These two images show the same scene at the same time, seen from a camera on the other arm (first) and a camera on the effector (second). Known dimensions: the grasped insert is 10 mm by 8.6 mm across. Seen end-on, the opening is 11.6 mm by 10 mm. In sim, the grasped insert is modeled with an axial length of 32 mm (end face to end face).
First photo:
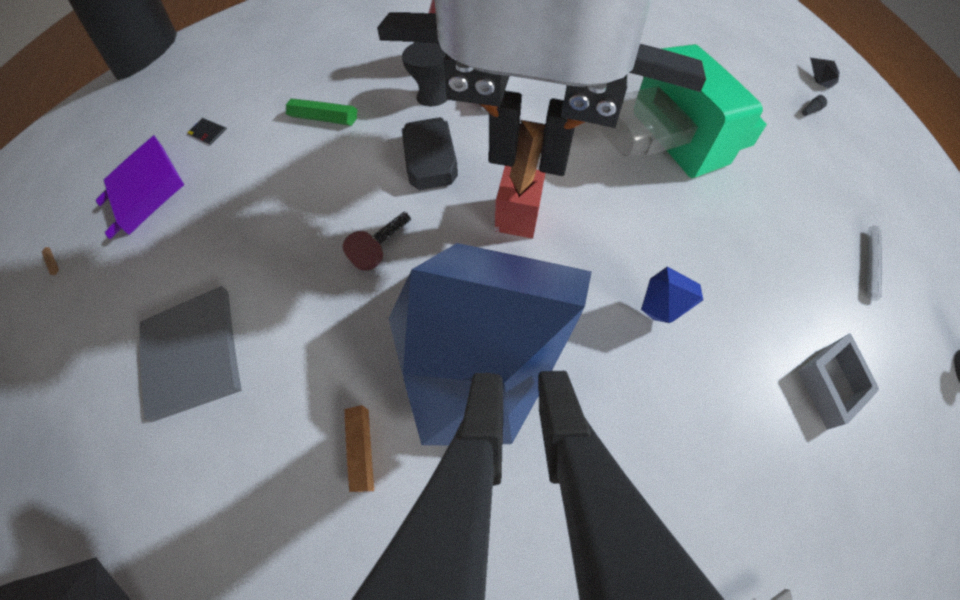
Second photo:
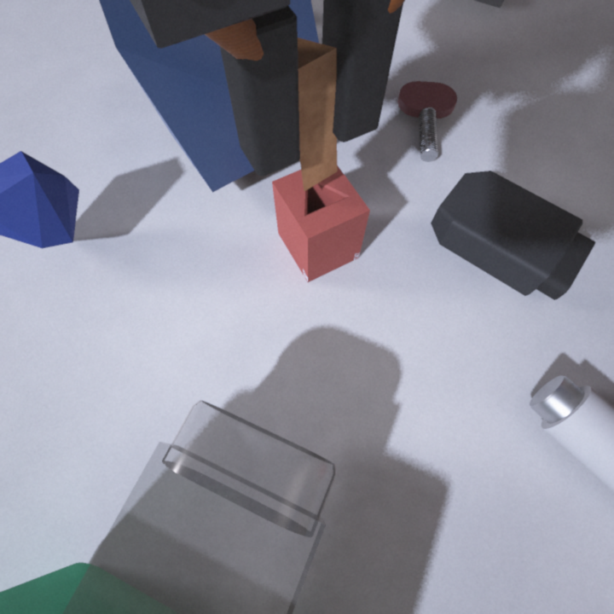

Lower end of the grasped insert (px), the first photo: (520, 183)
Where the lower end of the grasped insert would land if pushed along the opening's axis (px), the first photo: (520, 190)
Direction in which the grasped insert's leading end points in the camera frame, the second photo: [0.08, 0.35, 0.93]
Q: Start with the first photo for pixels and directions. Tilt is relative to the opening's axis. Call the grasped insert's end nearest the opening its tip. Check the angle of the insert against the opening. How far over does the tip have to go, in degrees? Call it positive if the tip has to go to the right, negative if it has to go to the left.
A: +5.0°
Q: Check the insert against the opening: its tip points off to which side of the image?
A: Left
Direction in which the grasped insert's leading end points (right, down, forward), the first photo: [-0.07, 0.40, 0.91]
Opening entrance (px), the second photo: (320, 195)
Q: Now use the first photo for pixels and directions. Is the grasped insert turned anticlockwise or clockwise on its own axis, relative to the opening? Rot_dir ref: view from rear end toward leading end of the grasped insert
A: Anticlockwise
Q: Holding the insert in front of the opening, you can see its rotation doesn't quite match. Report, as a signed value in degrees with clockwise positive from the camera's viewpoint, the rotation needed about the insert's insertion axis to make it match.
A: +5.4 degrees
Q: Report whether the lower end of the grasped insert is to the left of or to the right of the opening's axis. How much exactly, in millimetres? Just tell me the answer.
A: 0.3 mm left
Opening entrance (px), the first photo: (521, 184)
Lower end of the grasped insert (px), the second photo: (314, 173)
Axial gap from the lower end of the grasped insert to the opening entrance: 4.7 mm
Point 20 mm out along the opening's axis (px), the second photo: (323, 134)
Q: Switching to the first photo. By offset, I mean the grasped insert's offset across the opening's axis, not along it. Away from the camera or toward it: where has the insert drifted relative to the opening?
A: Toward it
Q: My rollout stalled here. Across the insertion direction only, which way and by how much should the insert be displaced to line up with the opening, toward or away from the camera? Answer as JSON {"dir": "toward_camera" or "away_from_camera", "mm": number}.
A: {"dir": "away_from_camera", "mm": 3.3}
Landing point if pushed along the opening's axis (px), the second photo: (313, 186)
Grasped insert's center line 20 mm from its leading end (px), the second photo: (308, 108)
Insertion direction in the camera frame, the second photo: [0.00, 0.39, 0.92]
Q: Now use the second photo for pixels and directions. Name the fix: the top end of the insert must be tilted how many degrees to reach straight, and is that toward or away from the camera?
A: 2.6 degrees away from the camera
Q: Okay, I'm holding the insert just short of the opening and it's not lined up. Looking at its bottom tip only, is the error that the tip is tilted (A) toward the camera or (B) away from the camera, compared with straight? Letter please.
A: B
